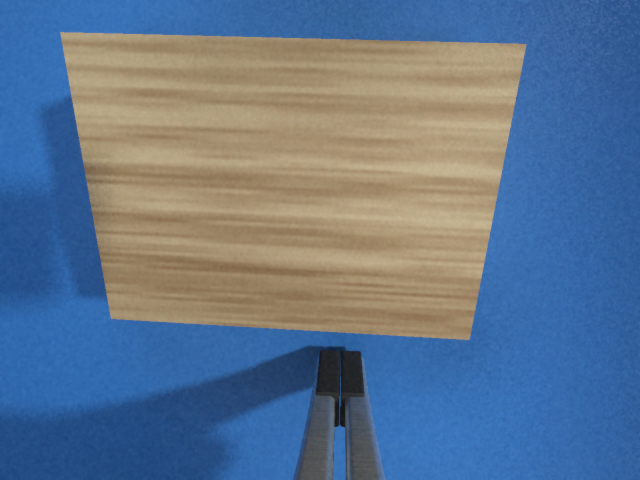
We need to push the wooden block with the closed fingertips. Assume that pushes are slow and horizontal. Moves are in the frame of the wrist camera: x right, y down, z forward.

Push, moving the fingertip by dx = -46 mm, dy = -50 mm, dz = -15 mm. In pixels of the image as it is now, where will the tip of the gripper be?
(203, 228)

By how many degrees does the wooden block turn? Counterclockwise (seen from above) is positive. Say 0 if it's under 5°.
-23
